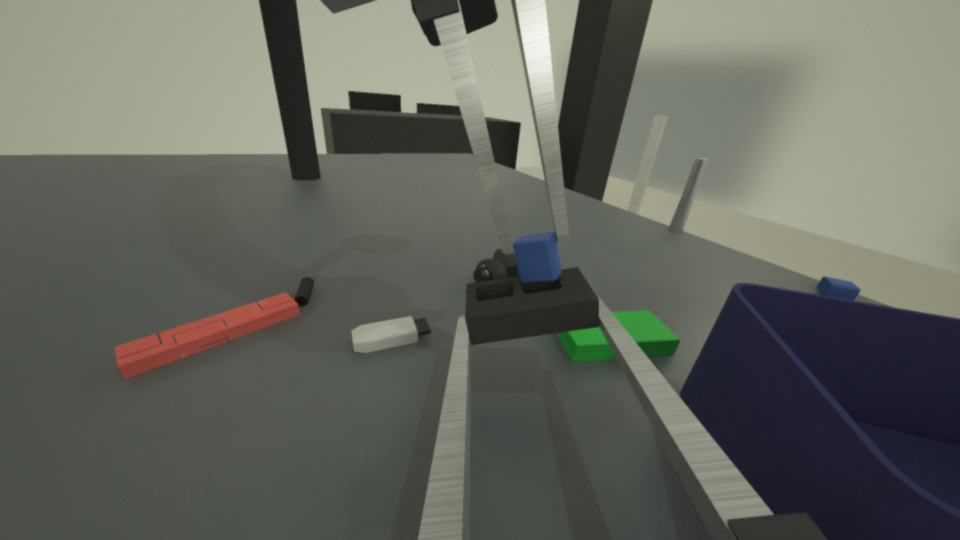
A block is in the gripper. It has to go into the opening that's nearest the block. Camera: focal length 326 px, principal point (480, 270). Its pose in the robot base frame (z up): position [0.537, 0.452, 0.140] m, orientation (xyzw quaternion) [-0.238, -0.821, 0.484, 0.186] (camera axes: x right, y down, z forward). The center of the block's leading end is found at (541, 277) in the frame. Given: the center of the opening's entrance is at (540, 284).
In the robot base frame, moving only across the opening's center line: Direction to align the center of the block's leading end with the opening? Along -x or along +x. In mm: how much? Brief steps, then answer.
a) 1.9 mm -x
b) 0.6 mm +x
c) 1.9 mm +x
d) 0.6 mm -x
Move right ≈ -0.9 mm, along [-0.72, 0.65, 0.24]
Move farther from the camera ≈ -1.8 mm, along [-0.67, -0.75, 0.01]
x: -0.9 × -0.72 + -1.8 × -0.67 = 1.9 mm
=> c
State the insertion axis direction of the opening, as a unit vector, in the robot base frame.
[-0.18, 0.15, -0.97]
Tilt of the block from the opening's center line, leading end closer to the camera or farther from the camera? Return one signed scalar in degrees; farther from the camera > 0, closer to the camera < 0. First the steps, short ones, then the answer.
If it were straight, the block would be seen about 61° from end-on
It's seen about 70° from end-on
Its back end leans 70 - 61 = 9° farther from the camera, so its leading end points closer to the camera
=> -9
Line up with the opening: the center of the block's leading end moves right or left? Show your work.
Leading end at (541, 277), opening at (540, 284)
Gap along the axis ≈ 2.7 mm
Pushed straight in, it lands at (542, 282)
Its miss has a component of 1.7 px right
Scale that way ≈ 1.99 px/mm
Offset = 1.7 / 1.99 = 0.9 mm
=> left
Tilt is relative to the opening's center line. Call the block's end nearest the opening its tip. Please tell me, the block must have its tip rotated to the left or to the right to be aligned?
To the left.
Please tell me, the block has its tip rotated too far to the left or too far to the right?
Too far to the right.
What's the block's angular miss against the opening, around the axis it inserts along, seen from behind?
26 degrees clockwise
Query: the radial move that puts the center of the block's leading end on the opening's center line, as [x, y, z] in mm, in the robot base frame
[1.8, 0.8, -0.2]
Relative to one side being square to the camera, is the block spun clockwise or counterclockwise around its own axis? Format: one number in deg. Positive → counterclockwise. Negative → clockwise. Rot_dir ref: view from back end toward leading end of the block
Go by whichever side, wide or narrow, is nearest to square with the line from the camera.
-21
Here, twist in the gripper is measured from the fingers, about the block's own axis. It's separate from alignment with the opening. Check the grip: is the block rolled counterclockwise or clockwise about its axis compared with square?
clockwise
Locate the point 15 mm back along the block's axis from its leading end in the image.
(535, 249)
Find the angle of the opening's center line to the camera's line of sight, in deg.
60
